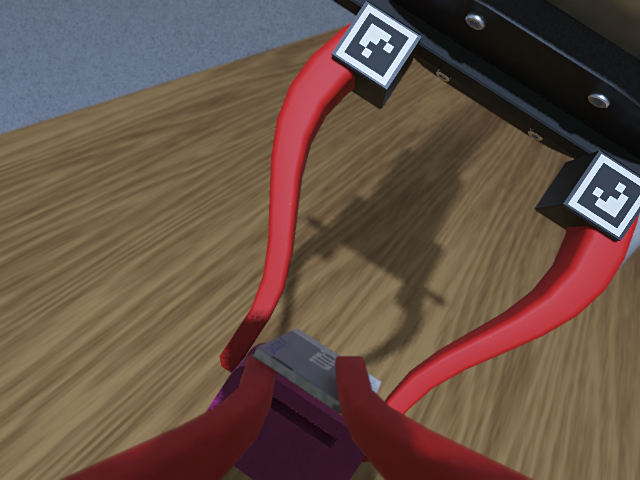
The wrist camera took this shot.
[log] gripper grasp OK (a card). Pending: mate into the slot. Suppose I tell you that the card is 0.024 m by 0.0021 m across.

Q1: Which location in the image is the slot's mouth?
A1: (292, 416)

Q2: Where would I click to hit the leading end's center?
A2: (336, 357)

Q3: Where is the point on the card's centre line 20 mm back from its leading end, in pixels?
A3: (320, 373)

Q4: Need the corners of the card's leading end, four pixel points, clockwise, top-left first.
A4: (297, 327), (381, 381), (377, 389), (293, 335)

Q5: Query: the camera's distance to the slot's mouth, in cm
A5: 14.6 cm

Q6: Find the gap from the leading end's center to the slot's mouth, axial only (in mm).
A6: 2 mm

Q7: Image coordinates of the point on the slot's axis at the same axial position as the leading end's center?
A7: (291, 419)

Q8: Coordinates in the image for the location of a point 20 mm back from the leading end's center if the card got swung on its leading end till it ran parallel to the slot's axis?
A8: (331, 383)

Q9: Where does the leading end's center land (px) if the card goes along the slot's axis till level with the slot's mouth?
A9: (336, 355)

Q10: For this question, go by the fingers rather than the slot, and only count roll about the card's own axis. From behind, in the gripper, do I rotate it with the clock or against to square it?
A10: against

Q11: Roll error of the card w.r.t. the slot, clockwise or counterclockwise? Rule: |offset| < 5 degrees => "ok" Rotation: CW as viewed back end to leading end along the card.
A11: ok

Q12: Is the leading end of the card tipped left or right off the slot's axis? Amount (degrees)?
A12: Right, 8 degrees

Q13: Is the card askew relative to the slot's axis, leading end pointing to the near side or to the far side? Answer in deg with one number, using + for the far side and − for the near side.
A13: 3

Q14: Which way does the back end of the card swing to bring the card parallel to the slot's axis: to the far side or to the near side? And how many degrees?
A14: Far side, 3 degrees

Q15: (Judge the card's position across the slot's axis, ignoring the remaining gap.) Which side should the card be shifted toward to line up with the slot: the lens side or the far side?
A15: the far side

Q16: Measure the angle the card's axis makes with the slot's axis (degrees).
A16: 9 degrees
